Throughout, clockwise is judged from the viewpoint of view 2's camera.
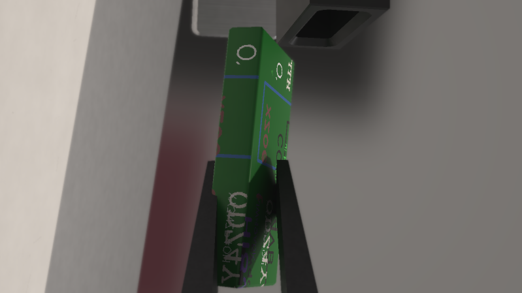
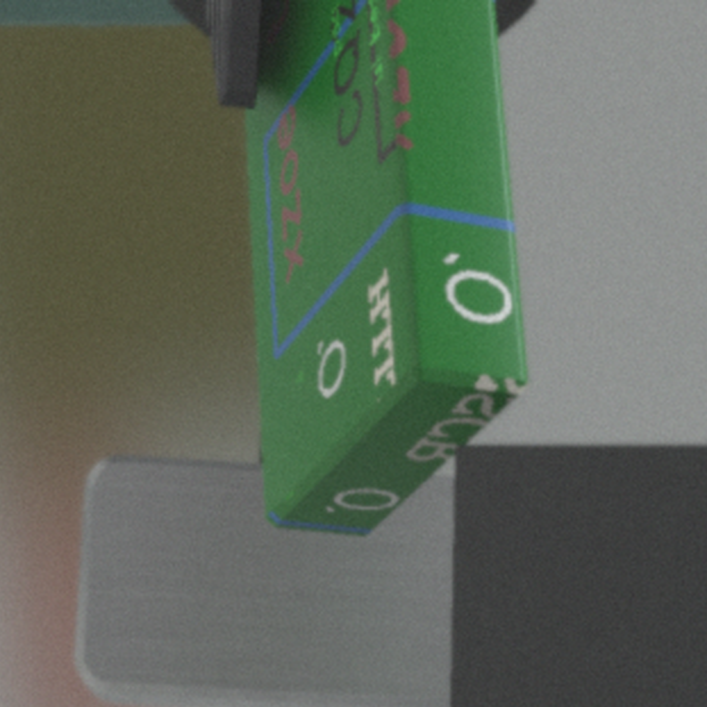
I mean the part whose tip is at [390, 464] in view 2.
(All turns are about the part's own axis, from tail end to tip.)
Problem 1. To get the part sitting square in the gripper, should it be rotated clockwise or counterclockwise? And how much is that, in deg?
19 deg counterclockwise
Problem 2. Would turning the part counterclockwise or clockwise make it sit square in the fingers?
Counterclockwise
